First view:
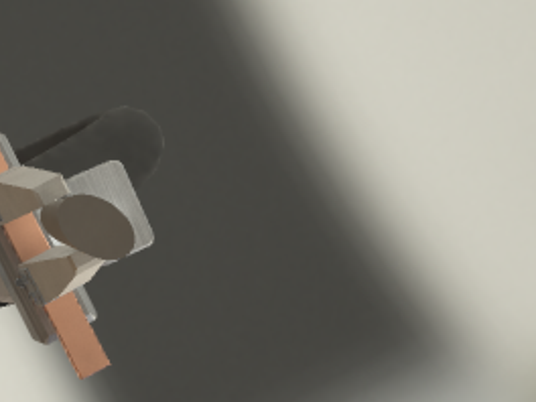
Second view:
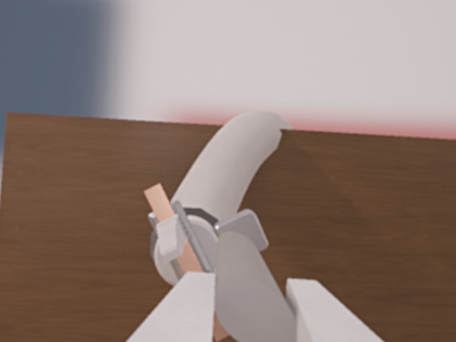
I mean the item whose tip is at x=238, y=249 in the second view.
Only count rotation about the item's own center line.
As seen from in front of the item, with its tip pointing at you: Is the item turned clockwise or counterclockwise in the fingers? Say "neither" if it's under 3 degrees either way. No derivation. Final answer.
Counterclockwise

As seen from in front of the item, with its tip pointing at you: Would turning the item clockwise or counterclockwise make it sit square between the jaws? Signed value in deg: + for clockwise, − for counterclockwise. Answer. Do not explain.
30

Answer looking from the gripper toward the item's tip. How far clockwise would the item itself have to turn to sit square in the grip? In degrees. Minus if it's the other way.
-30

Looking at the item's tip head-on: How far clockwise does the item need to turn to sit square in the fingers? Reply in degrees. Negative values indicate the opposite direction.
30

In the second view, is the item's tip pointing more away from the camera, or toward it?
Away
